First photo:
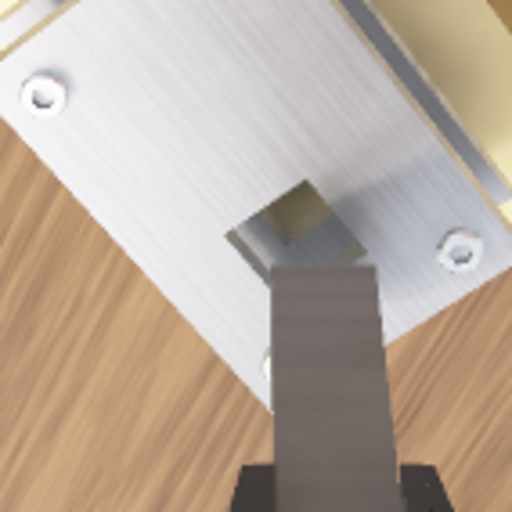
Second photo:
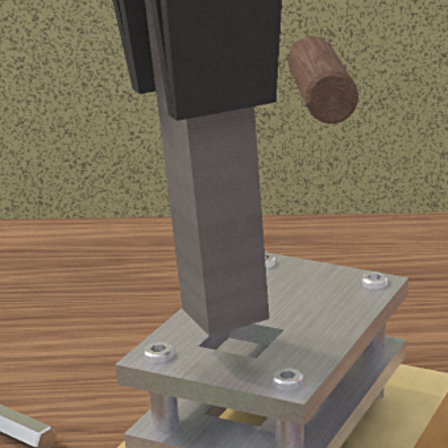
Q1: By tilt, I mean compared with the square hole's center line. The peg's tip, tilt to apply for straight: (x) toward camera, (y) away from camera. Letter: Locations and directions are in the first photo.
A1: y

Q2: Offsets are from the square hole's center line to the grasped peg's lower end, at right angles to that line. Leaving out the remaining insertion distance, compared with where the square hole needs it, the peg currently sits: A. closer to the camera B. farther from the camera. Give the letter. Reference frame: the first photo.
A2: B

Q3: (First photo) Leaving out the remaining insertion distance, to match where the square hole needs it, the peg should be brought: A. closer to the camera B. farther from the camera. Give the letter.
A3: A

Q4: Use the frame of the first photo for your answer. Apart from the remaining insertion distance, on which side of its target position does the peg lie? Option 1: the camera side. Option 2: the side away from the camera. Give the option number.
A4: 2

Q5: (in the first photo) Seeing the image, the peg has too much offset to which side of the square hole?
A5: The right
